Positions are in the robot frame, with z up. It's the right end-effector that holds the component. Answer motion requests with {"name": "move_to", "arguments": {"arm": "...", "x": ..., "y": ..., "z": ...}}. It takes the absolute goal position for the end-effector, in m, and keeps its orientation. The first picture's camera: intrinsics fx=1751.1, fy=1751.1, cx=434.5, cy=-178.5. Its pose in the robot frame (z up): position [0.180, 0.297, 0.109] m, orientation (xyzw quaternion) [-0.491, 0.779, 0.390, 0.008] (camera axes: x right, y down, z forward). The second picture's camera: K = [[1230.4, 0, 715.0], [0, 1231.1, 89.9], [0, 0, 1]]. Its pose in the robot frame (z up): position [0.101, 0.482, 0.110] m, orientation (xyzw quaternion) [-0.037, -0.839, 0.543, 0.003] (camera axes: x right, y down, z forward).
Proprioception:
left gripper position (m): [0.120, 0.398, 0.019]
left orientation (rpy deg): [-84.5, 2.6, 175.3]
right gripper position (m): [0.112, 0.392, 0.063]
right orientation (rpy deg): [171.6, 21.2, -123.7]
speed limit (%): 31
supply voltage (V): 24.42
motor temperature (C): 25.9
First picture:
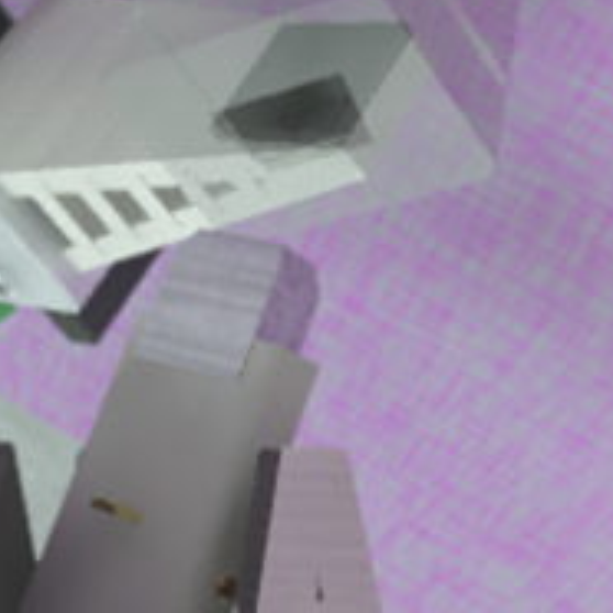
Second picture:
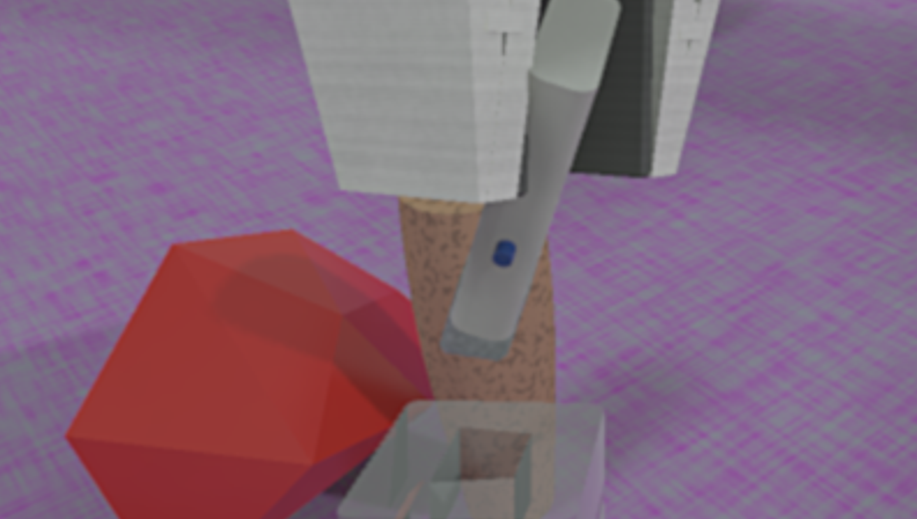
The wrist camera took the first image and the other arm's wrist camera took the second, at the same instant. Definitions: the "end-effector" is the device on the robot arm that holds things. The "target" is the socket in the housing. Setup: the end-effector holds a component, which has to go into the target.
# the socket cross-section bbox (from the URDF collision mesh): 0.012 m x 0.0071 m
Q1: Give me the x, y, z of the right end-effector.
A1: [0.112, 0.392, 0.063]
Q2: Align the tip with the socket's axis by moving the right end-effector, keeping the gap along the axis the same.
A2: {"name": "move_to", "arguments": {"arm": "right", "x": 0.112, "y": 0.392, "z": 0.063}}
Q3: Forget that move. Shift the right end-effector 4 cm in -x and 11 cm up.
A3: {"name": "move_to", "arguments": {"arm": "right", "x": 0.072, "y": 0.392, "z": 0.173}}
